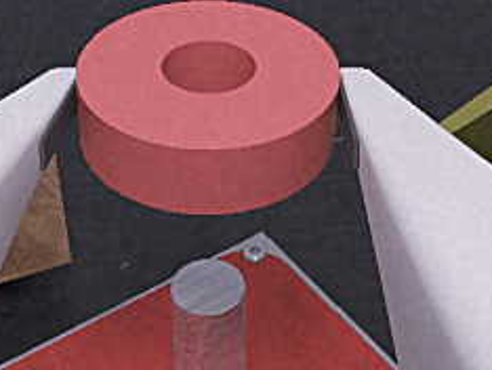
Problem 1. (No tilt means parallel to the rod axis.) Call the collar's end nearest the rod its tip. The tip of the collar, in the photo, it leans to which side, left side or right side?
left
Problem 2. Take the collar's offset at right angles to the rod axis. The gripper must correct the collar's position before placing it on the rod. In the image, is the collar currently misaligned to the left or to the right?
To the right
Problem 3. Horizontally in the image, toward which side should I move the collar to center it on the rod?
The left.
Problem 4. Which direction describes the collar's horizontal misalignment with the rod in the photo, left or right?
Right
